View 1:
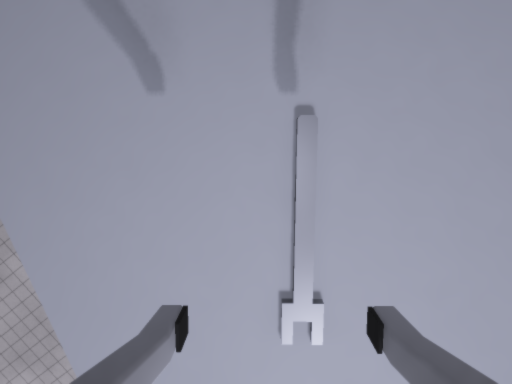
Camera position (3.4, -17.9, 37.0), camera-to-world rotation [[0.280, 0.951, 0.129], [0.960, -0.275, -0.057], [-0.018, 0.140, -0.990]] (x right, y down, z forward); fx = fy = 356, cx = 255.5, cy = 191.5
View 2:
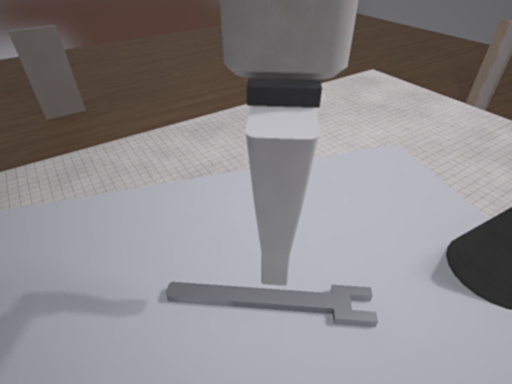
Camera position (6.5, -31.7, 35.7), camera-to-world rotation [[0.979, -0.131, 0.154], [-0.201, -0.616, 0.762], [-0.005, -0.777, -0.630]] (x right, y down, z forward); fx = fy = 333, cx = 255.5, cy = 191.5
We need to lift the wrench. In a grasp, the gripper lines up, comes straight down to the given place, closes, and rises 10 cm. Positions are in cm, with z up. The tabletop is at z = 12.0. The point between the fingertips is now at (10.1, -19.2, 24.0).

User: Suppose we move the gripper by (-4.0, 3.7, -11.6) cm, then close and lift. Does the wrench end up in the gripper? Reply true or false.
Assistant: true

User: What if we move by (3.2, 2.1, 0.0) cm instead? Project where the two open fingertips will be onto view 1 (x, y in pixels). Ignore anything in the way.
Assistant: (261, 377) and (436, 378)

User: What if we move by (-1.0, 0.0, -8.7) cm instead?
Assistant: (212, 236) and (322, 236)
